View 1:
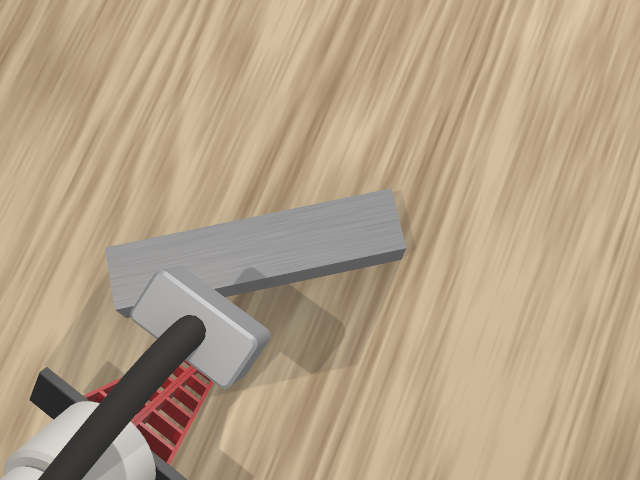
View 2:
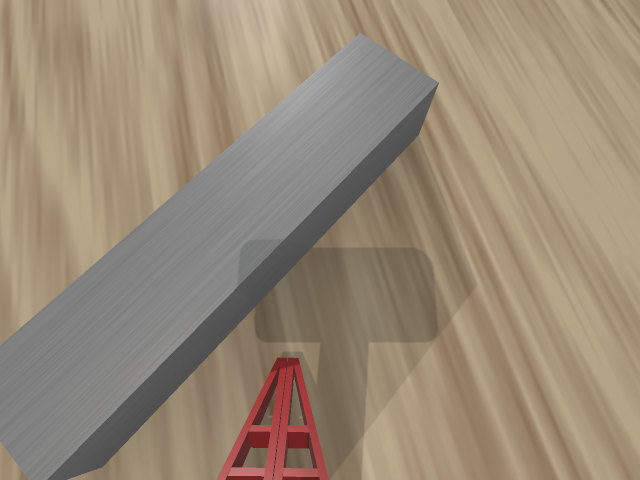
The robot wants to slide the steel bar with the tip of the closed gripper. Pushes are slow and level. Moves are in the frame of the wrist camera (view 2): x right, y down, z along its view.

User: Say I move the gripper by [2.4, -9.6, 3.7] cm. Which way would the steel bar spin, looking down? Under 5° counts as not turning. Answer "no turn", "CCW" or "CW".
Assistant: CCW
